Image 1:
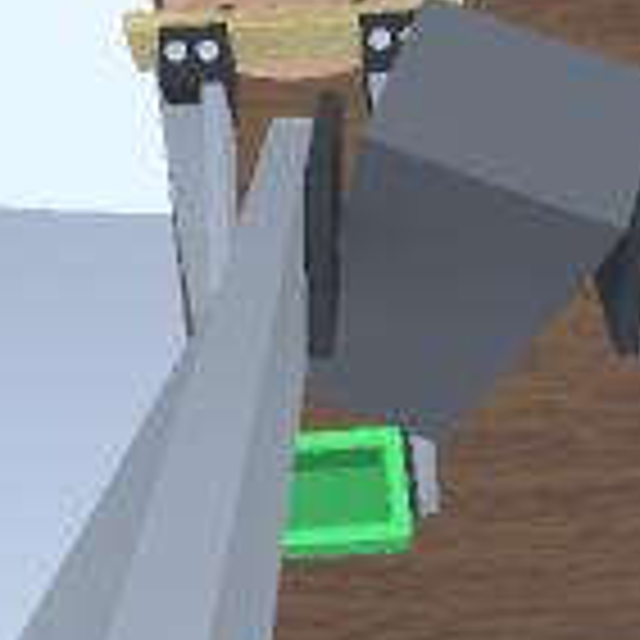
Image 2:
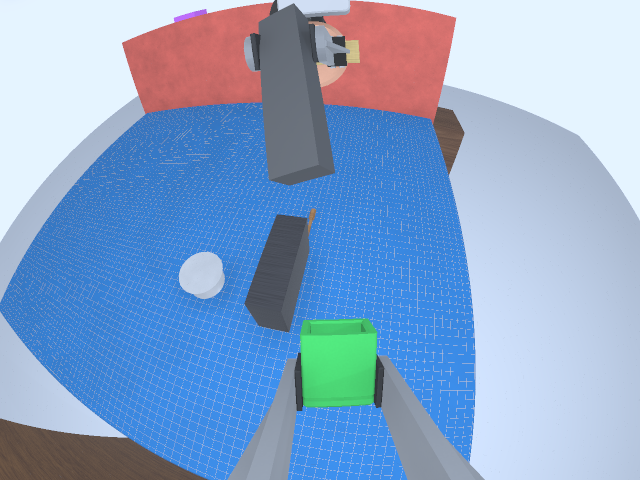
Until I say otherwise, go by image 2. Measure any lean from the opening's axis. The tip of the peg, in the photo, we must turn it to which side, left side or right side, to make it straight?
left
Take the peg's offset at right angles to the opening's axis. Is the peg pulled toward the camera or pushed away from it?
pulled
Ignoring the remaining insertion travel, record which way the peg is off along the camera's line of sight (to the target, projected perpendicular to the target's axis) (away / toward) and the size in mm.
Toward, 8.3 mm
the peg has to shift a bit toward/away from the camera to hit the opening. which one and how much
away, 8.3 mm
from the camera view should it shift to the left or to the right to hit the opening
to the right
